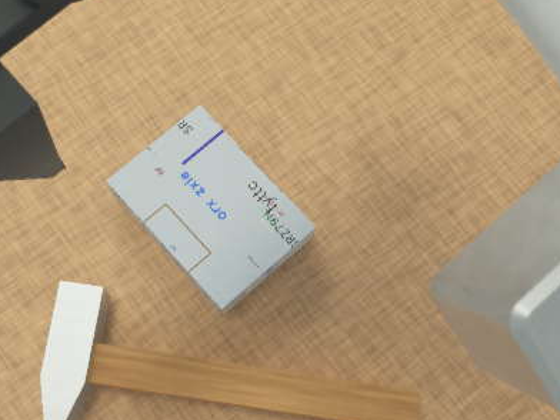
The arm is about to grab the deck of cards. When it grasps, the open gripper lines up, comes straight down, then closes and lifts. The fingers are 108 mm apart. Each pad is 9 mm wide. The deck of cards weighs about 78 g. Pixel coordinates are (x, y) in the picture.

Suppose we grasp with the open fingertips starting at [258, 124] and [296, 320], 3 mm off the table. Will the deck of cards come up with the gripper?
No.
